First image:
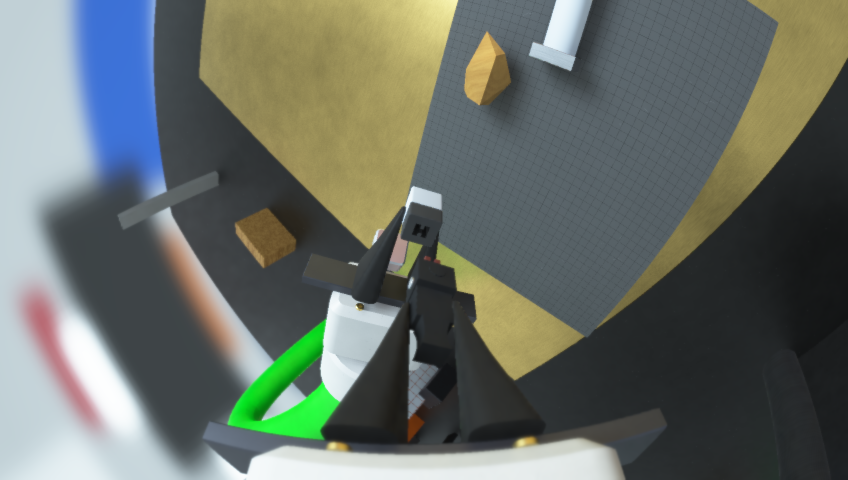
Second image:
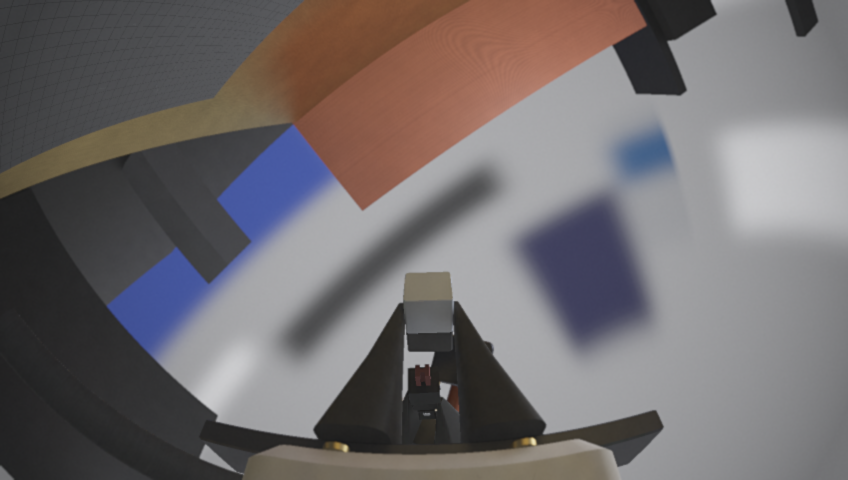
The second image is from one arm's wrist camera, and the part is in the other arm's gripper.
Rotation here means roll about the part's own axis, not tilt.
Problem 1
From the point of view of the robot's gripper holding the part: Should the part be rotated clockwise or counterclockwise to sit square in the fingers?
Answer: Counterclockwise

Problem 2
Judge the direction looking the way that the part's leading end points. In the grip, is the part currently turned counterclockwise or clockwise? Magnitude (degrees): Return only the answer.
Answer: Clockwise, 23 degrees

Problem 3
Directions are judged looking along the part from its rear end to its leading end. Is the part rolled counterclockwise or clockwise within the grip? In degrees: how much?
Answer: Clockwise, 23 degrees

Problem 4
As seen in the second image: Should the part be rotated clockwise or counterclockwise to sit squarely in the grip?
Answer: Clockwise
